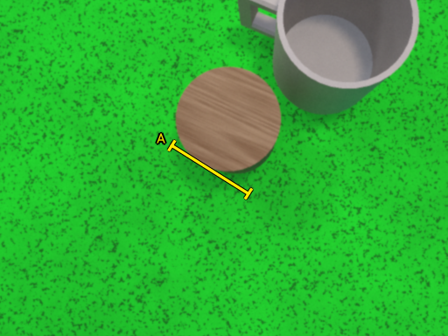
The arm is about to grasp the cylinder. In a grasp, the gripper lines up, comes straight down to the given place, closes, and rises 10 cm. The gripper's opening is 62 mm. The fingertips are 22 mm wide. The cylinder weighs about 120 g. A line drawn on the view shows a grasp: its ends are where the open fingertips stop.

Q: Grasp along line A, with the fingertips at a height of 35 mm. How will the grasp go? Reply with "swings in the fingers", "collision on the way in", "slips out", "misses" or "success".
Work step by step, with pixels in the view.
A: Open fingertips: (171, 145) and (248, 193)
Way in: clear.
The fingers overlap it by 30 mm from their tips.
They meet a corner or a slope.
That's too steep for friction to hold.
Answer: slips out
